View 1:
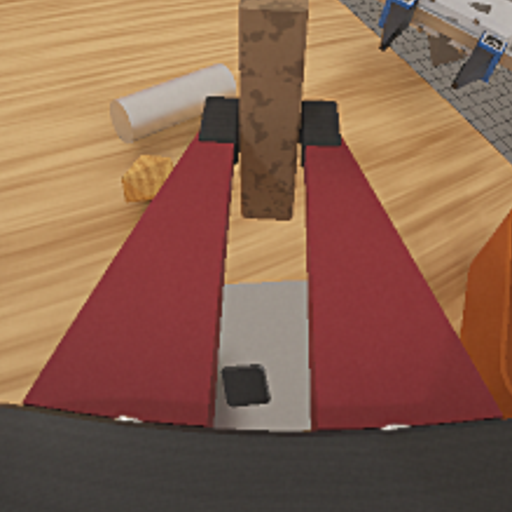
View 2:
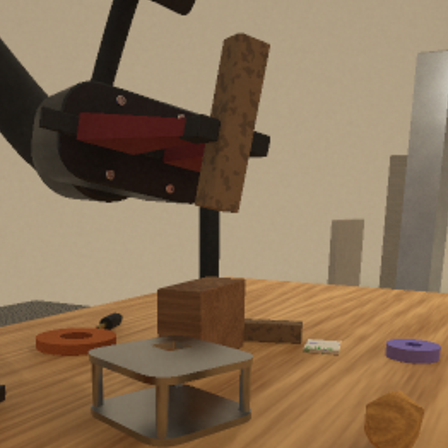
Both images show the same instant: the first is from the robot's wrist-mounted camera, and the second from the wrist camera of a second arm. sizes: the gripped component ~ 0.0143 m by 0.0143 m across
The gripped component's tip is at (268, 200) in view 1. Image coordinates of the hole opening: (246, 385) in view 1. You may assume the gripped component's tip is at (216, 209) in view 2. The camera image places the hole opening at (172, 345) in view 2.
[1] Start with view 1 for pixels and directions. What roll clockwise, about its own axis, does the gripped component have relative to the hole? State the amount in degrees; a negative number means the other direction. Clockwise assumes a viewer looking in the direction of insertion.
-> 14.6
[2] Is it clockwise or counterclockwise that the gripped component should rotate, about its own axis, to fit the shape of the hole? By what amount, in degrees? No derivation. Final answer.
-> 14.6° counterclockwise
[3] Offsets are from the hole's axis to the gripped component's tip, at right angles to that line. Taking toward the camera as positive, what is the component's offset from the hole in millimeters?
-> -27.3 mm
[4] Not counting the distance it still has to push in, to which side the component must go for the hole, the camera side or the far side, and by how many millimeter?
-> To the camera side, 27.3 mm.
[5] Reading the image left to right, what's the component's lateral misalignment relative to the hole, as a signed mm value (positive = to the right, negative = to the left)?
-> -13.6 mm
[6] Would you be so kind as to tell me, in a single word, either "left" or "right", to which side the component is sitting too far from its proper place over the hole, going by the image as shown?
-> left
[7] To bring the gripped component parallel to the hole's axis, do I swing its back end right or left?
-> Right
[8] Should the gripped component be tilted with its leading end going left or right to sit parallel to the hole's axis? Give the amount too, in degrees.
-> 10.5° left
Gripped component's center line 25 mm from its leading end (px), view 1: (270, 133)
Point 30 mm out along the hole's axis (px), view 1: (262, 349)
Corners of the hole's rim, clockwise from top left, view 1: (220, 366), (263, 363), (272, 403), (227, 407)
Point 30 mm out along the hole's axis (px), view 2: (171, 282)
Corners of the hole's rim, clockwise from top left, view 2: (149, 345), (174, 340), (194, 346), (169, 351)
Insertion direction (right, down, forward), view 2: [-0.01, 0.97, 0.25]
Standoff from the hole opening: 63.5 mm
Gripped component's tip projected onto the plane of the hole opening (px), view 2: (214, 358)
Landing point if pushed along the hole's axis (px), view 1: (233, 308)
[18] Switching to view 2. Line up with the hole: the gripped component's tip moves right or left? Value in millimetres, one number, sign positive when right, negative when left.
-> -19.1
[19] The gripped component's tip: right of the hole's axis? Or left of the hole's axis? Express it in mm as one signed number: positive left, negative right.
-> -19.1
